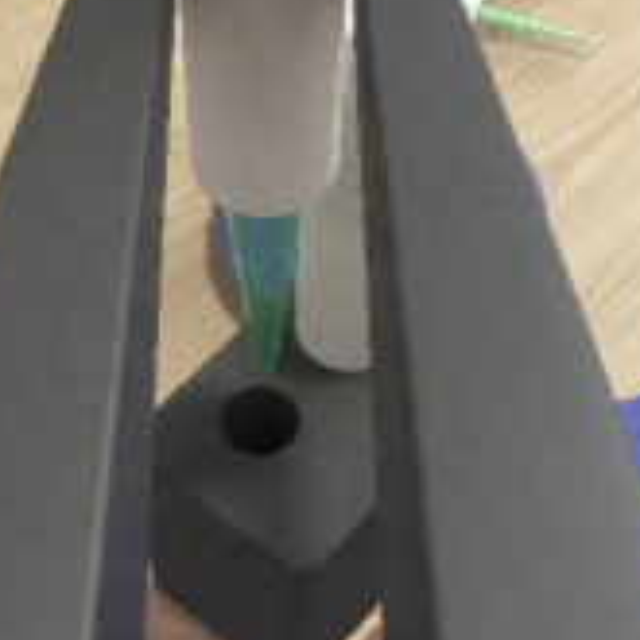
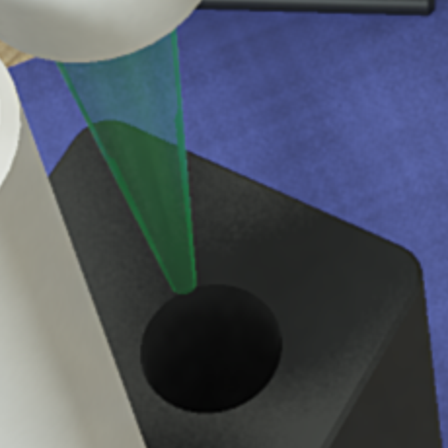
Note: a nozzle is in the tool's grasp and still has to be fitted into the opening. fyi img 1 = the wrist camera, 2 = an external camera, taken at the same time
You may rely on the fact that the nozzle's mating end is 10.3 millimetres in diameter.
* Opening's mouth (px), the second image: (211, 348)
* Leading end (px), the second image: (183, 283)
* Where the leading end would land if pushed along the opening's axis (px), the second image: (203, 350)
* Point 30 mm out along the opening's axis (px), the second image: (163, 178)
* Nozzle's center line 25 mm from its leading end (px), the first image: (264, 273)
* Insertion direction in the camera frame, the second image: [0.01, 0.52, 0.85]
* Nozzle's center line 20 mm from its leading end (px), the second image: (148, 160)
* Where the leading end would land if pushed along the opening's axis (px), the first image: (264, 420)
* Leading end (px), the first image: (264, 376)

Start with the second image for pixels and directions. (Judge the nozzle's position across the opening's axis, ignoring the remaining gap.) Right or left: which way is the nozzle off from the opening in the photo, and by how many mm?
Left, 0.7 mm

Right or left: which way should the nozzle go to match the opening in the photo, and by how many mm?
Right, 0.7 mm
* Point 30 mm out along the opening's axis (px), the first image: (259, 307)
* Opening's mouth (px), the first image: (259, 420)
